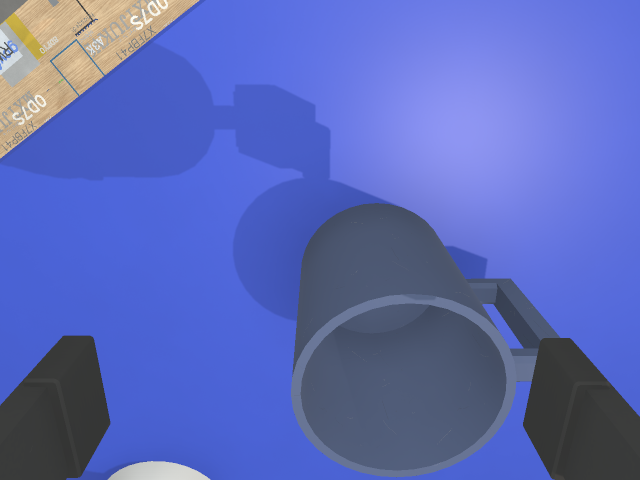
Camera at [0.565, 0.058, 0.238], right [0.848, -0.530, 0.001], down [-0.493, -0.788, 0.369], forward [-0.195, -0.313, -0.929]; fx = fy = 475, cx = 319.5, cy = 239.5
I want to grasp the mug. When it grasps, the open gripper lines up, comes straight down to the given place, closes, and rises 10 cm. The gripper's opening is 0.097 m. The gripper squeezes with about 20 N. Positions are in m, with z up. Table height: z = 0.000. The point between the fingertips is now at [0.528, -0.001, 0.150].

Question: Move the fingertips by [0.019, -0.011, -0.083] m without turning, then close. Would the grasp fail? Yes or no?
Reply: Yes

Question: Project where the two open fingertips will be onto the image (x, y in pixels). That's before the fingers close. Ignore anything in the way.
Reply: [248, 241] and [497, 243]

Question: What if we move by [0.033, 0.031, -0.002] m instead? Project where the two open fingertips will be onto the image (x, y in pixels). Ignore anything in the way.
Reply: [130, 193] and [620, 196]

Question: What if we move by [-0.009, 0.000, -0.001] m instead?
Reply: [77, 394] and [494, 396]

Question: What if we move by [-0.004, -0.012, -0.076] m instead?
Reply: [199, 280] and [450, 281]
